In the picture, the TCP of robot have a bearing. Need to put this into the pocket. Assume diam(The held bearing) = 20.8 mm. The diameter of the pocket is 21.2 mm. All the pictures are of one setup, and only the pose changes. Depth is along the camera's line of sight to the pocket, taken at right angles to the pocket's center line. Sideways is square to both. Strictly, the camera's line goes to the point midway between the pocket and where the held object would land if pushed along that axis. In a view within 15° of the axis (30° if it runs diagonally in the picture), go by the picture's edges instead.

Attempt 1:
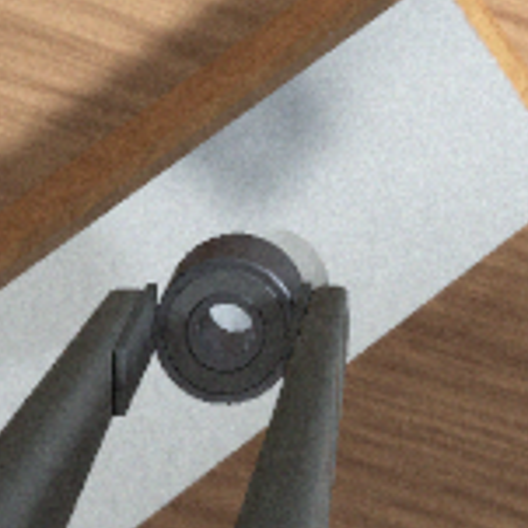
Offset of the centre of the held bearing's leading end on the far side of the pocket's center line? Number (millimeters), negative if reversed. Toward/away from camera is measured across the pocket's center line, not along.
-12

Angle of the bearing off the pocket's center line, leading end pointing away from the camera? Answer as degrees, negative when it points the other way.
-4

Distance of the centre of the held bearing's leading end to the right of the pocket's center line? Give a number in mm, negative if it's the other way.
-4
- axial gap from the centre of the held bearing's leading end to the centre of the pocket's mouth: 28 mm

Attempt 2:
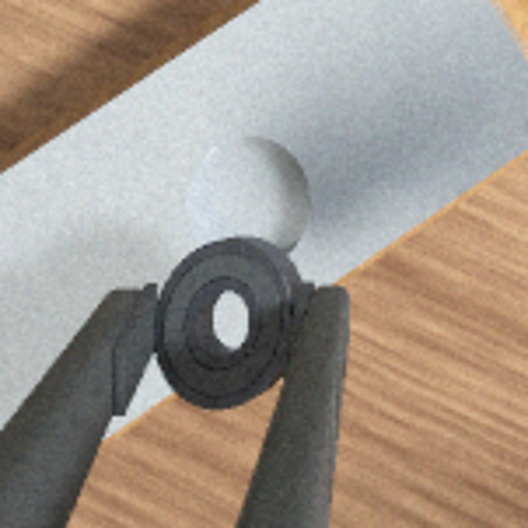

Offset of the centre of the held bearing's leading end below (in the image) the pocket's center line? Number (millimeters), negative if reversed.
7

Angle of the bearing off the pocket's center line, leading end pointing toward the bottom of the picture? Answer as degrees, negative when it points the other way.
14

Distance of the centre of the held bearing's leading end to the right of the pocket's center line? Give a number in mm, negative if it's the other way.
6
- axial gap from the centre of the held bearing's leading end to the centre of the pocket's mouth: 27 mm

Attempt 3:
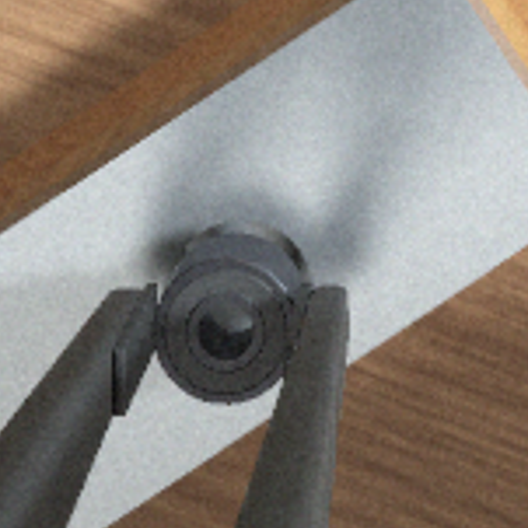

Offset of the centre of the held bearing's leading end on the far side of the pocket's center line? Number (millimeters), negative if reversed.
0

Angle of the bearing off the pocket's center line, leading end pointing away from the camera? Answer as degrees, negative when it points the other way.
0

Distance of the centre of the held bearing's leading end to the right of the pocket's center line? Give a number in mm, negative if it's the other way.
0
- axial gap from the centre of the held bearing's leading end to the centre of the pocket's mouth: 3 mm

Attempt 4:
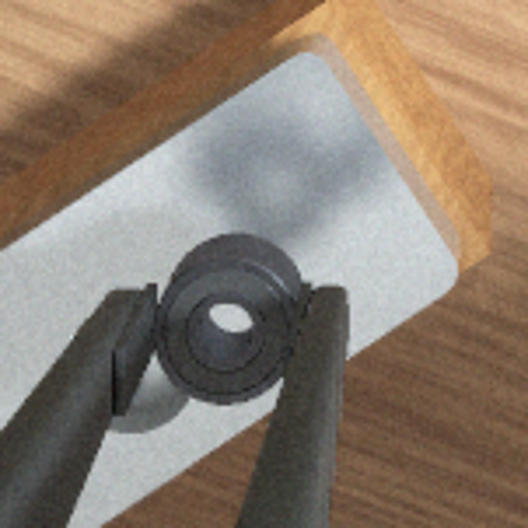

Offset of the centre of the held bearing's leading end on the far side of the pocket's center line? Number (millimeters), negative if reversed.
-25

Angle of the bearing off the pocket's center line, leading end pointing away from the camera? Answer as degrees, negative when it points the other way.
1

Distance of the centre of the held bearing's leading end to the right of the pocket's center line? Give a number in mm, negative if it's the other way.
11
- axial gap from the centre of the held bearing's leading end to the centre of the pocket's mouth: 16 mm

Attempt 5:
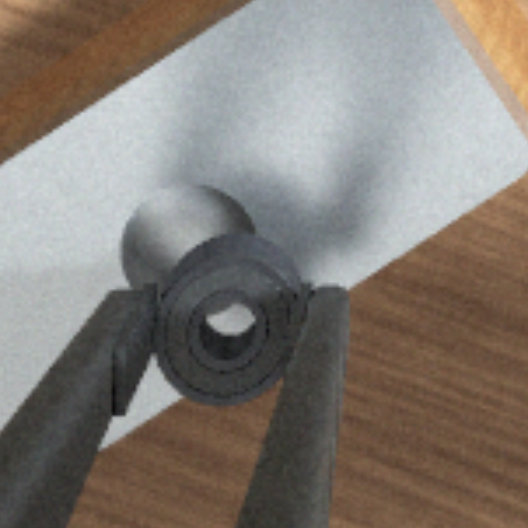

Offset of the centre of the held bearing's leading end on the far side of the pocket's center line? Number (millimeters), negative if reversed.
1

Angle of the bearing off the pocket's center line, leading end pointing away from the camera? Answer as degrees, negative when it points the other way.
9

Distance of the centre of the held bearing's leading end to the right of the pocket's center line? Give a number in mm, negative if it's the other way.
9
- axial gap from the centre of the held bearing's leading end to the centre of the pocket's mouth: 6 mm

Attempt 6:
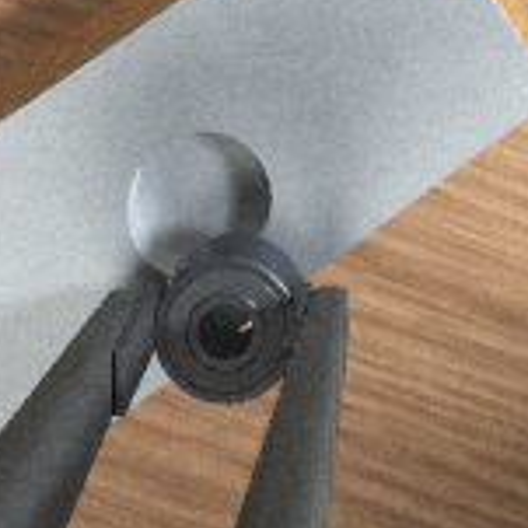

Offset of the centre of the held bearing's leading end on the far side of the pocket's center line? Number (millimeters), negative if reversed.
11

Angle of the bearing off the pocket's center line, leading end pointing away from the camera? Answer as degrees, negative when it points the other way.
-7

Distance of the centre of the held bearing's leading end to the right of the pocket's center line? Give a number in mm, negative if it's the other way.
9
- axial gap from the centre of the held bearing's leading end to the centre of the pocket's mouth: 2 mm

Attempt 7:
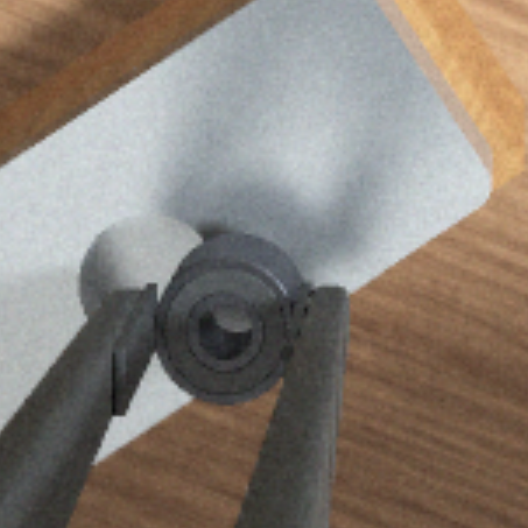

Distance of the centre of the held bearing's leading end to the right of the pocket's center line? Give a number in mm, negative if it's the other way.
13
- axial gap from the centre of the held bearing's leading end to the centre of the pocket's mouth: 5 mm

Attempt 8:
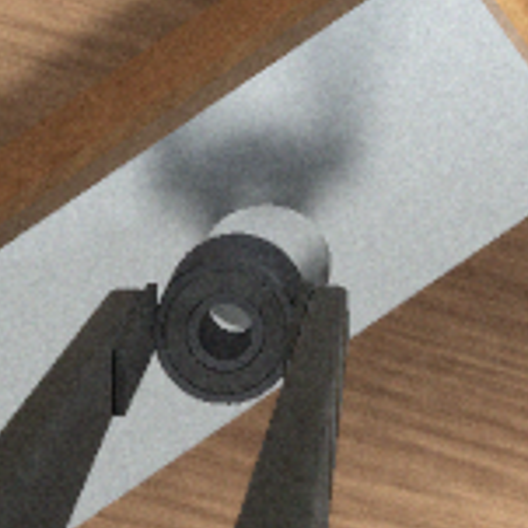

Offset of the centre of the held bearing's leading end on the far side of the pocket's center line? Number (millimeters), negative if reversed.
-3

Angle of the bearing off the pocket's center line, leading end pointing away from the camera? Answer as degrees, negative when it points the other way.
6

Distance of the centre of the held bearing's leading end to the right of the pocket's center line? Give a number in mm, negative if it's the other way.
-3
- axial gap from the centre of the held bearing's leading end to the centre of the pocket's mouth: 12 mm
